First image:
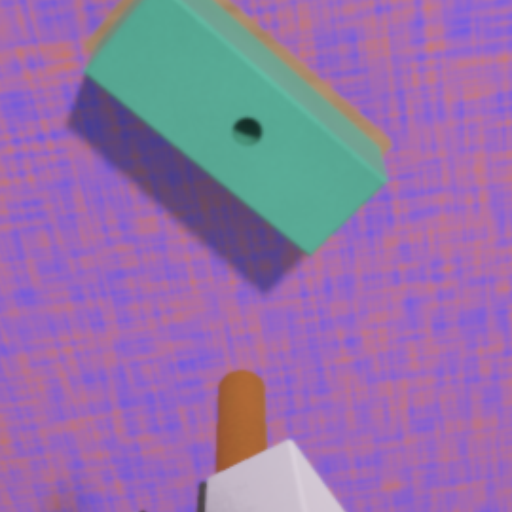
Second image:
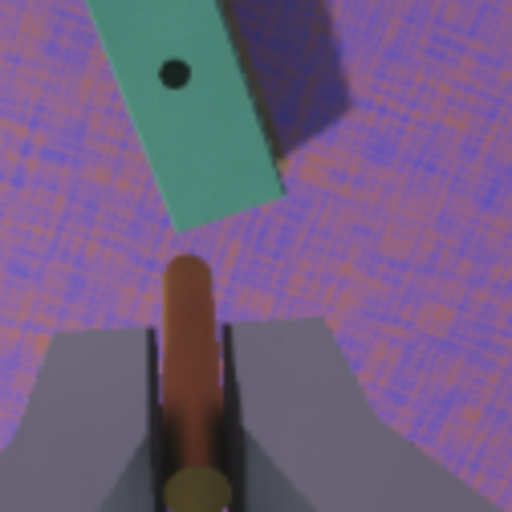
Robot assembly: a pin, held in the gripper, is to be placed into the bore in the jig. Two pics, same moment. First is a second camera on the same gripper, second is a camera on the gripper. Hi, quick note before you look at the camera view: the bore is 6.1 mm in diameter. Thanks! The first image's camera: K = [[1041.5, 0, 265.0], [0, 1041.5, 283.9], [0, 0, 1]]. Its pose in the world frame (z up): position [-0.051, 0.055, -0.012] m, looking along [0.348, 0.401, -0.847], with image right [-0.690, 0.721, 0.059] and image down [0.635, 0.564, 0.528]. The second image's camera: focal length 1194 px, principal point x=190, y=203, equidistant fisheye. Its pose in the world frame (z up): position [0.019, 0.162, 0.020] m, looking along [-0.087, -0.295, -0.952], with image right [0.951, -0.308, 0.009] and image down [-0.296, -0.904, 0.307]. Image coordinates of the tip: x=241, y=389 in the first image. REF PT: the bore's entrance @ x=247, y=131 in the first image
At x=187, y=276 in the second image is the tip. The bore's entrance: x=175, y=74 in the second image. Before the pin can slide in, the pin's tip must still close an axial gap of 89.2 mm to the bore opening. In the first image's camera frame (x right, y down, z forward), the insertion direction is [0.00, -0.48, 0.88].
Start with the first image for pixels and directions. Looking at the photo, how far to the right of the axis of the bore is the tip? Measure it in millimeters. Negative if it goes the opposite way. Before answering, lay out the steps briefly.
Tip at x=241, y=389, bore at x=247, y=131
Gap along the axis ≈ 89.2 mm
Pushed straight in, it lands at x=250, y=132
Its miss has a component of 3.5 px to the right
Scale that way ≈ 5.05 px/mm
Offset = 3.5 / 5.05 = 0.7 mm
Answer: 0.7
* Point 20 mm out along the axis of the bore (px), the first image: x=245, y=170
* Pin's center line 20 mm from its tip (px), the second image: x=191, y=356
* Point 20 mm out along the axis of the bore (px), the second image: x=177, y=105
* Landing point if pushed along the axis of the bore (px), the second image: x=172, y=72
